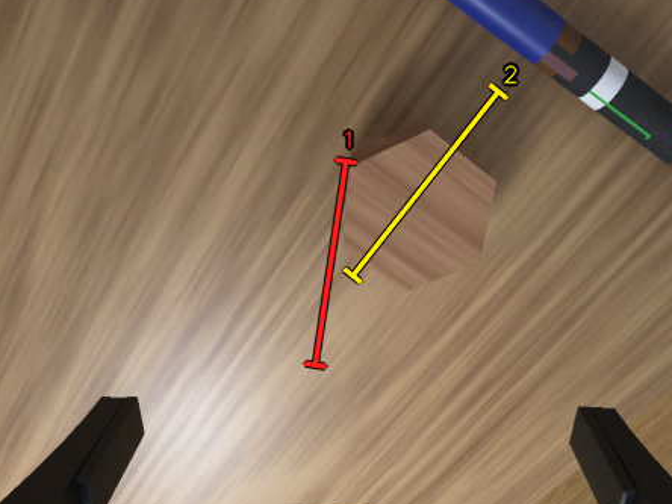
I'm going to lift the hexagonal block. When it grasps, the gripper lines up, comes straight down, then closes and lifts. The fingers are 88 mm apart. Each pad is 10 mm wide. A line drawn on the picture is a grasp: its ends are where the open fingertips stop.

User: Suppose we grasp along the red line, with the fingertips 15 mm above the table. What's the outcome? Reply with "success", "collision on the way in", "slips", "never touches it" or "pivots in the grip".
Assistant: collision on the way in
